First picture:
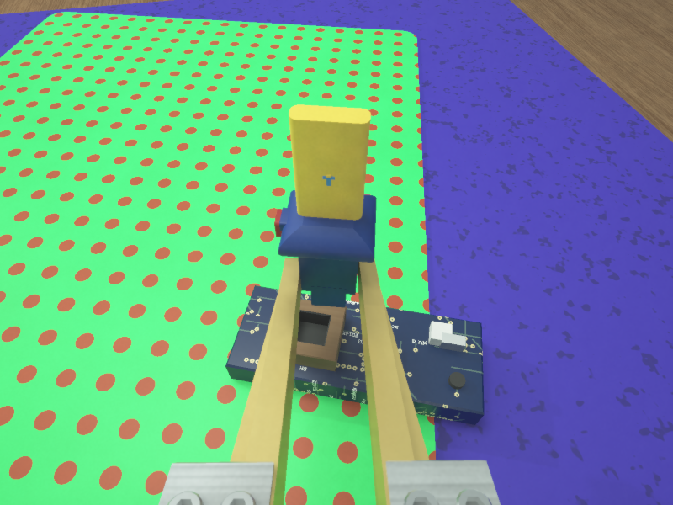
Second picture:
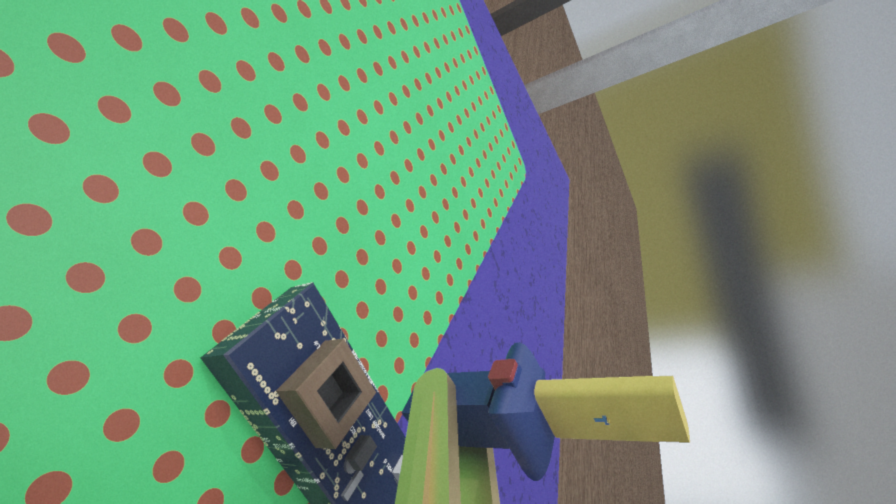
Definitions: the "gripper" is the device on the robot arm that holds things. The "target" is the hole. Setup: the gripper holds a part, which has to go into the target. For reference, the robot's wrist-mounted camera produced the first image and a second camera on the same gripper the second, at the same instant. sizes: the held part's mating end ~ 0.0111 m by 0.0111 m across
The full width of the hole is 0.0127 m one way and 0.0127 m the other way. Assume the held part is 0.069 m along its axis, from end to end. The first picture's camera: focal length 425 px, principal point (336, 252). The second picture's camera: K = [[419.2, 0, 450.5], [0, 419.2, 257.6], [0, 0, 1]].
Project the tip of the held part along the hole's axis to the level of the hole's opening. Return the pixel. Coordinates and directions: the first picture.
(329, 330)

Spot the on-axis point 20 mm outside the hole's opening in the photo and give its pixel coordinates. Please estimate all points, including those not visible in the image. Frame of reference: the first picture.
(309, 300)

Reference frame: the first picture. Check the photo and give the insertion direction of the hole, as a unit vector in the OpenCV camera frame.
[-0.01, 0.62, 0.79]

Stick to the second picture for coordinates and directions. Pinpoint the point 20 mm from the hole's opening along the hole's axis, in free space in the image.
(388, 390)

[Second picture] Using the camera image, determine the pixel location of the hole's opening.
(340, 391)

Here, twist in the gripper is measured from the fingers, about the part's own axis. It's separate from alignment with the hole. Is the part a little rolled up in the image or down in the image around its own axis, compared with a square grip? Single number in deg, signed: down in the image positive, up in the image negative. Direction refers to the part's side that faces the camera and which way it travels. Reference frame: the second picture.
-5

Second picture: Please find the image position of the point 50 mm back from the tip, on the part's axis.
(589, 409)

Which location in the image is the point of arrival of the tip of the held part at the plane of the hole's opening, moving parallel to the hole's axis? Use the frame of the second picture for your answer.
(351, 409)

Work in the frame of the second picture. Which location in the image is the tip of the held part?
(417, 409)

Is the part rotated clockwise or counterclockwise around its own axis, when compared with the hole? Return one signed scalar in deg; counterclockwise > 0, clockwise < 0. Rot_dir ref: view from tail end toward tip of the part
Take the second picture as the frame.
+6

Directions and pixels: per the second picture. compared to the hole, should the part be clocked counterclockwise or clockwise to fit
clockwise

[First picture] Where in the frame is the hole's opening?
(311, 327)

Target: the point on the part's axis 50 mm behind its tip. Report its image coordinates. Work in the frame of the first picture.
(329, 182)

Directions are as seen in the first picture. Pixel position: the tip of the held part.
(329, 292)

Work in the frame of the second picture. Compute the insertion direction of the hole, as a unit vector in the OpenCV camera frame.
[-0.84, 0.19, 0.52]

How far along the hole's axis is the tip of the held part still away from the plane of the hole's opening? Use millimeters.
27.2 mm

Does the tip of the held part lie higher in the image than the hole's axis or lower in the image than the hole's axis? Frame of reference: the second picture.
Lower

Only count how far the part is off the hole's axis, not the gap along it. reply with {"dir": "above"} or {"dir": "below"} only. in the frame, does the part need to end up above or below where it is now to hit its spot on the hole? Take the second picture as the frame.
{"dir": "above"}

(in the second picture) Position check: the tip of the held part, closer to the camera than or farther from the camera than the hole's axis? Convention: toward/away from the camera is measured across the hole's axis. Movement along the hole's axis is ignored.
Farther

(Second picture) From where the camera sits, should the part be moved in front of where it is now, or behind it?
in front

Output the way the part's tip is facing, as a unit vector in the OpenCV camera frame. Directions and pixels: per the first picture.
[-0.01, 0.62, 0.79]

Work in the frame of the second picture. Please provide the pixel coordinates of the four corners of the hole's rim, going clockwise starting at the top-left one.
(342, 362), (360, 392), (338, 421), (318, 390)

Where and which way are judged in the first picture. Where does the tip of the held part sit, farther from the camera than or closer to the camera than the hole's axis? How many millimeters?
Closer, 2.0 mm

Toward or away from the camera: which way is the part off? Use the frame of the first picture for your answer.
Toward the camera
